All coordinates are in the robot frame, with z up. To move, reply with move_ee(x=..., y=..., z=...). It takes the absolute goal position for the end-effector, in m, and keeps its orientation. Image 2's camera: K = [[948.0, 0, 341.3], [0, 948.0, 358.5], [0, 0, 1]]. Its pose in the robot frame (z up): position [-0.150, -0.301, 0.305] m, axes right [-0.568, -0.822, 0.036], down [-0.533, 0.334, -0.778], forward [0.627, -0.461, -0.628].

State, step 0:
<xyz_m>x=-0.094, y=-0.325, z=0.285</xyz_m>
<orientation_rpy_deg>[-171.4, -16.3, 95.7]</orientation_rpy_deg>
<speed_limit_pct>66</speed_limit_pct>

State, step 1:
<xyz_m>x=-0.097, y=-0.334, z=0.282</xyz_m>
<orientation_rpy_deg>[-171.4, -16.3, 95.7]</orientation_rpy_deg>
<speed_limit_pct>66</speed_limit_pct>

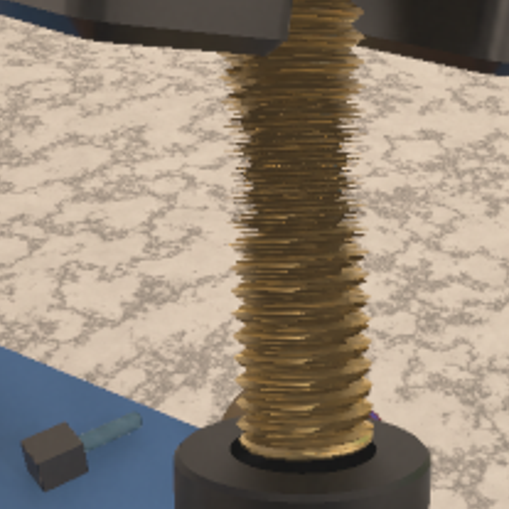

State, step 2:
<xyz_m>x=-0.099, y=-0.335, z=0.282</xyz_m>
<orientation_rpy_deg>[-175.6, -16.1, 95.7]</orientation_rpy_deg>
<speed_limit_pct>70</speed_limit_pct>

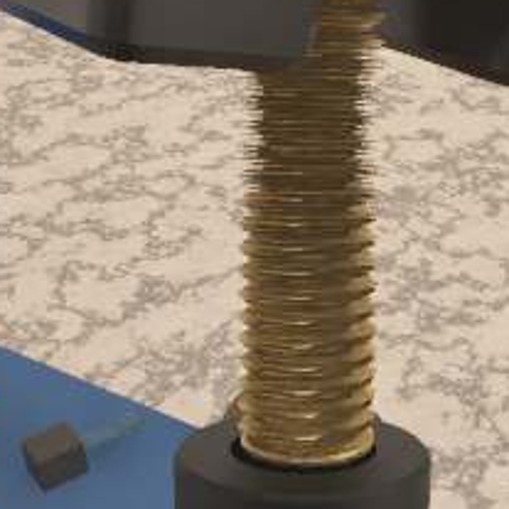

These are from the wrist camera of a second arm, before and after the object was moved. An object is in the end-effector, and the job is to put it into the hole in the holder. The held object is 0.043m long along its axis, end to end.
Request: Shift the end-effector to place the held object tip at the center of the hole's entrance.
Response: move_ee(x=-0.099, y=-0.335, z=0.282)
